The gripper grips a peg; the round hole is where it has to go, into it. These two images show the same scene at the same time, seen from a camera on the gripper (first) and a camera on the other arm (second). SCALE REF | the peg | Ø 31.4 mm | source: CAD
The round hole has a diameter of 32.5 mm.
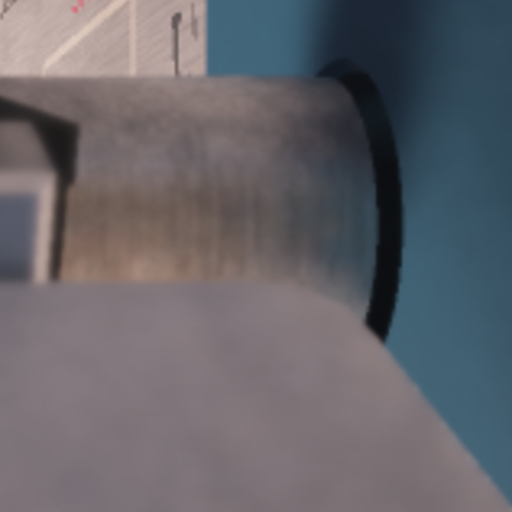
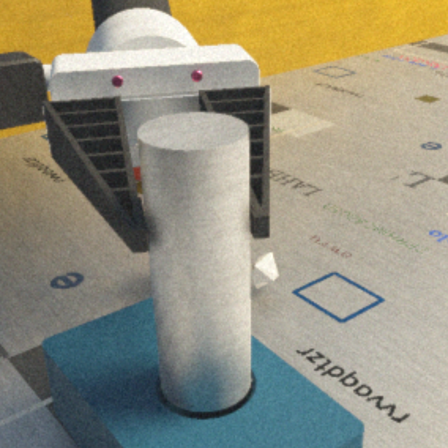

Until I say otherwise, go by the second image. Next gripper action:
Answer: It's lined up and straight, so push it straight in.
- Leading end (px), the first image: (321, 222)
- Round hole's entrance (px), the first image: (337, 223)
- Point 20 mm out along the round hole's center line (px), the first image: (148, 222)
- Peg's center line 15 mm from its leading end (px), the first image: (180, 222)
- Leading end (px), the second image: (206, 380)
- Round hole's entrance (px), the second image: (206, 383)
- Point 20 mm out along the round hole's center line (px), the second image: (203, 337)
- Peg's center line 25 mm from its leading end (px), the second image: (203, 322)
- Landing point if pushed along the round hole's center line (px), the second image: (206, 384)
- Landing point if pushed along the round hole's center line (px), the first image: (336, 223)
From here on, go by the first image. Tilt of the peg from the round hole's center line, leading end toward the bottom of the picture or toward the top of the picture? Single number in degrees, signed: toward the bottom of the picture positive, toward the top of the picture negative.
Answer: 0.0
